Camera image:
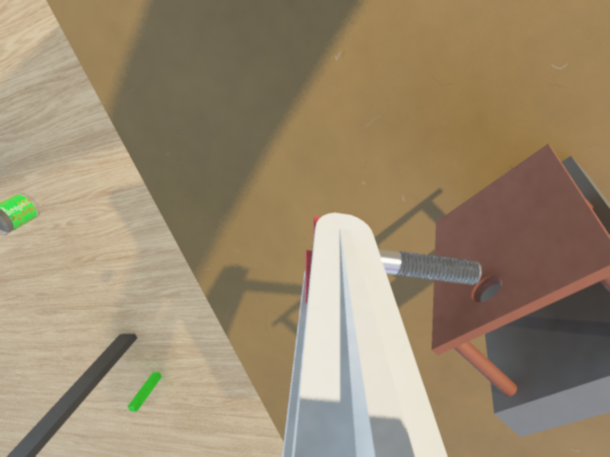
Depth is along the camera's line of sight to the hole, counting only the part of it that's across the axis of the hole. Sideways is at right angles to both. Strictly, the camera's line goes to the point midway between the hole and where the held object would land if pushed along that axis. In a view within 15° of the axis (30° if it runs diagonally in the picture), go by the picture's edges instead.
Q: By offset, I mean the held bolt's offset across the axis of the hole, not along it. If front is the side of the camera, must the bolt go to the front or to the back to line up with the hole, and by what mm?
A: To the front, 3.5 mm.
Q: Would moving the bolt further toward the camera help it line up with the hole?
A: Yes
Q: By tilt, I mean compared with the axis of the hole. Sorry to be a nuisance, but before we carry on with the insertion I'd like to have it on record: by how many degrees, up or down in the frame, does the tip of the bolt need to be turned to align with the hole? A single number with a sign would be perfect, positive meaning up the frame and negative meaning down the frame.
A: -33°
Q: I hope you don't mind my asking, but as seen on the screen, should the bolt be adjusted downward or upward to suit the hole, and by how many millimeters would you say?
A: Downward, 1.1 mm
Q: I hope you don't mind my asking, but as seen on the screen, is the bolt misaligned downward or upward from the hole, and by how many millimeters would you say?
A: Upward, 1.1 mm
